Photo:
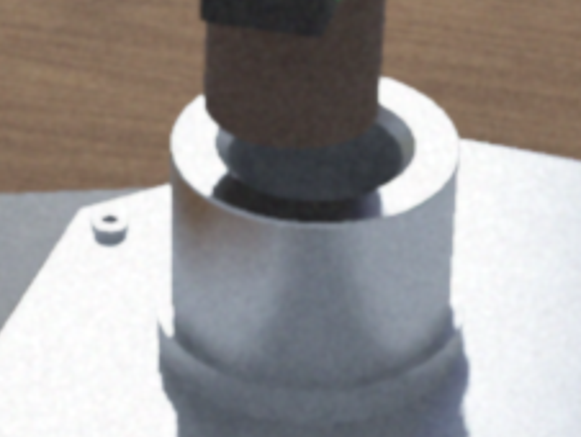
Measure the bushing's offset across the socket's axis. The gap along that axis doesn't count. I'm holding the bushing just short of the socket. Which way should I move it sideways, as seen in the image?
Right.

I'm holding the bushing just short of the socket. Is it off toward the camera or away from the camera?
It's off toward the camera.

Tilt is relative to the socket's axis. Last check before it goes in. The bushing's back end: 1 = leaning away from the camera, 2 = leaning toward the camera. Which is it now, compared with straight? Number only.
1

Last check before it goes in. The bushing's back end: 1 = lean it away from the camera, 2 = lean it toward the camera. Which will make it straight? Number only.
2

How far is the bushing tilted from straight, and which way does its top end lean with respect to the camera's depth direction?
5 degrees, top end away from the camera
